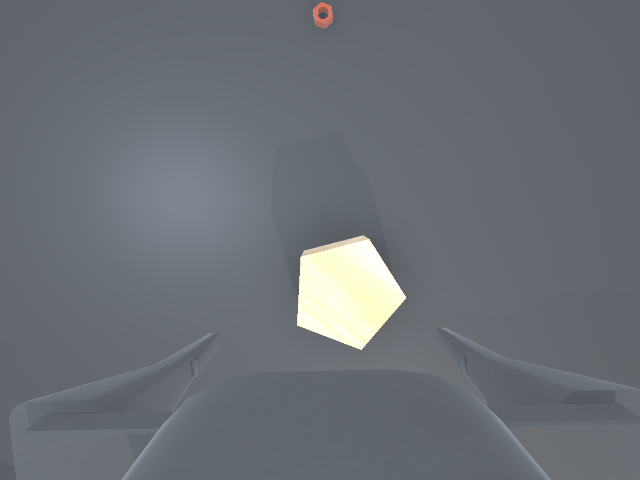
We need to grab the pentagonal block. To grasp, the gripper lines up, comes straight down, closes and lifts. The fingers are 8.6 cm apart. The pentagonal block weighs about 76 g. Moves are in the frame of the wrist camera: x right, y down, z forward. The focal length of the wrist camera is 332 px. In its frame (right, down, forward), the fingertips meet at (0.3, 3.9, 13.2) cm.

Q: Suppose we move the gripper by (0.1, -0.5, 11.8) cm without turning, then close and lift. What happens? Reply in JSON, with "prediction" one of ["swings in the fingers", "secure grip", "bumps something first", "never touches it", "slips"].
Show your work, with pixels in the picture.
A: Open fingertips: (268, 285) and (383, 282)
Their height above the table: 0.7 cm
Way in: a finger hits the pentagonal block at (391, 287).
Answer: {"prediction": "bumps something first"}
